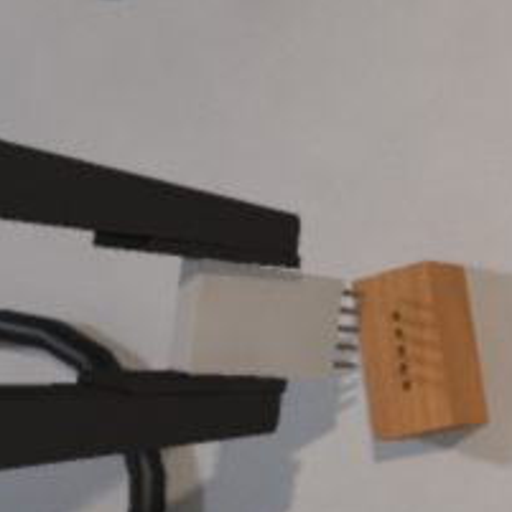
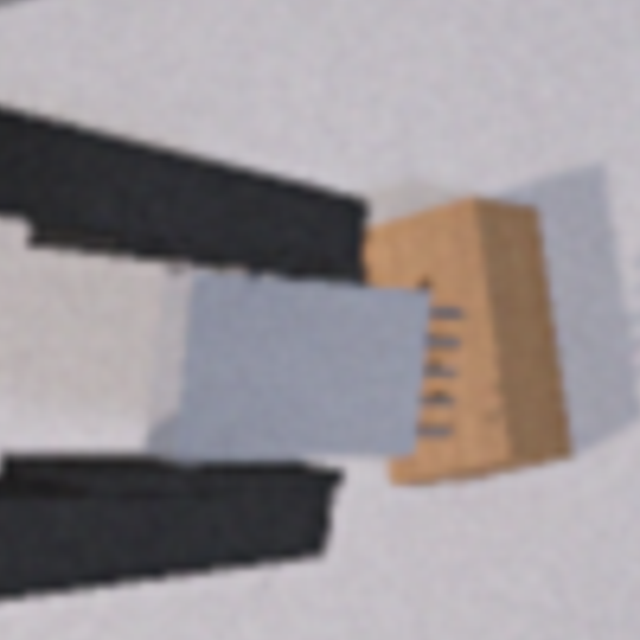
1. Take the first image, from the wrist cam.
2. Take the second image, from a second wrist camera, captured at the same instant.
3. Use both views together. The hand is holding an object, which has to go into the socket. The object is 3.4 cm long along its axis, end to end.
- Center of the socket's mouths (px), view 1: [400, 351]
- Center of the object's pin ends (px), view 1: [357, 330]
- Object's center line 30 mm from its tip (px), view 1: [207, 316]
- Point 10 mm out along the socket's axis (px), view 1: [358, 349]
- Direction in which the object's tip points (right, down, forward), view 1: [0.50, 0.11, 0.86]
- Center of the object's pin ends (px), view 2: [454, 372]
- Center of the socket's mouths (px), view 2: [431, 341]
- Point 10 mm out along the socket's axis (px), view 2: [357, 335]
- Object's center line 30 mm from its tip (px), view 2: [207, 366]
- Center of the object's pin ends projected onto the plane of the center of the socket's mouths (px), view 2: [477, 374]
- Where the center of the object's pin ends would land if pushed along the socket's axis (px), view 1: [370, 330]
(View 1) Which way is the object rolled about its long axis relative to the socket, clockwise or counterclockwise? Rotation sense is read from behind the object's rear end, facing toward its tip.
Clockwise
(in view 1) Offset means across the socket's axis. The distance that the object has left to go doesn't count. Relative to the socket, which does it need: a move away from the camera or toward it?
toward
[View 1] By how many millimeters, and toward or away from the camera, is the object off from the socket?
5.3 mm away from the camera.
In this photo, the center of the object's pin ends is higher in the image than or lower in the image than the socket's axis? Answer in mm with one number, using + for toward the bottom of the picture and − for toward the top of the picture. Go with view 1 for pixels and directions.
-2.7
